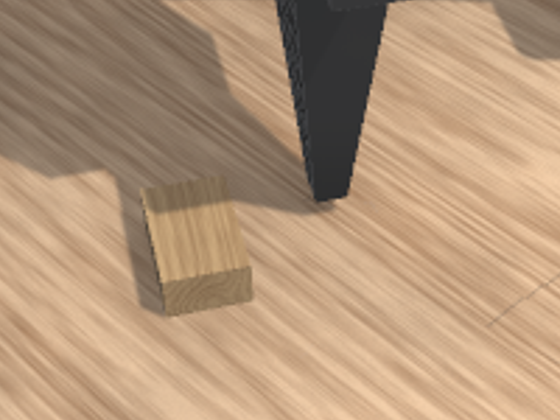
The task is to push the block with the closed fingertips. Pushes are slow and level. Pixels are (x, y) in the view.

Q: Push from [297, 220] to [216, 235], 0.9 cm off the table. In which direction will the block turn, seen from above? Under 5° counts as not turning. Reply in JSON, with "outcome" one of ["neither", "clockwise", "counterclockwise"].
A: {"outcome": "neither"}
